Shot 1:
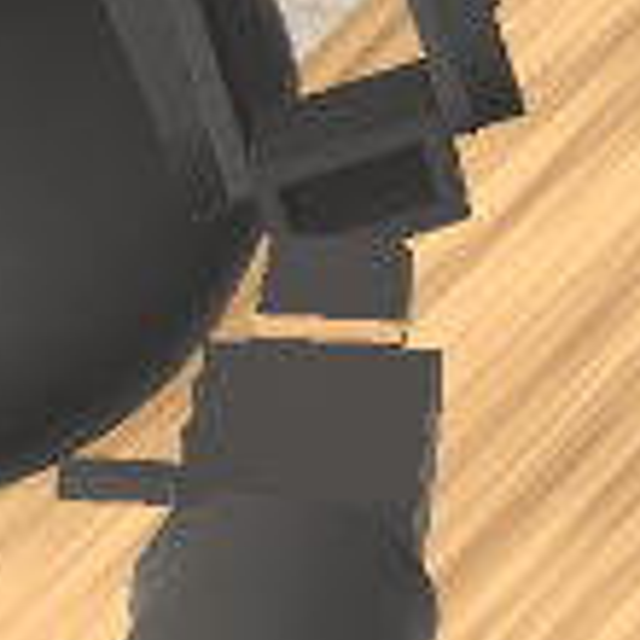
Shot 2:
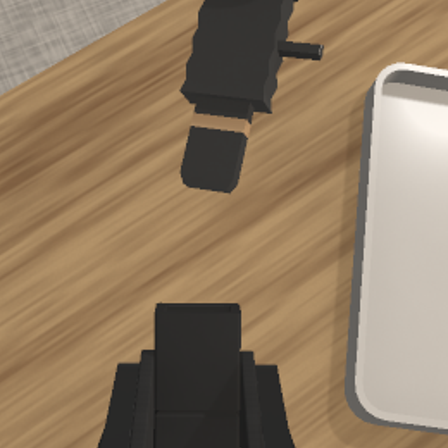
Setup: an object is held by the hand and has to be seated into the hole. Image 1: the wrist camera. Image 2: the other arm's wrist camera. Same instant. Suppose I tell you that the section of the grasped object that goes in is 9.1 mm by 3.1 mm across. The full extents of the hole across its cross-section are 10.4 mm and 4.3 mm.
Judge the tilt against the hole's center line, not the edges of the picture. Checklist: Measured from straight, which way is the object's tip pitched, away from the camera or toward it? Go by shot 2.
The tip is pitched 18° toward the camera.

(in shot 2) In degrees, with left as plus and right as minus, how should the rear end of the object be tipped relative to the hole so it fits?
+12°

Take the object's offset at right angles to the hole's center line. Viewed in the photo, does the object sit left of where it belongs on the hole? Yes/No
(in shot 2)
No

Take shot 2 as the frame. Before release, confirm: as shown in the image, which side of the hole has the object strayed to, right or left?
Right

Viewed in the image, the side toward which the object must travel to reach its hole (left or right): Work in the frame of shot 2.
Left

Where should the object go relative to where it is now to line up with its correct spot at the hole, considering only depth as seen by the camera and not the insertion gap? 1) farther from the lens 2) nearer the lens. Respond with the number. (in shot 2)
1
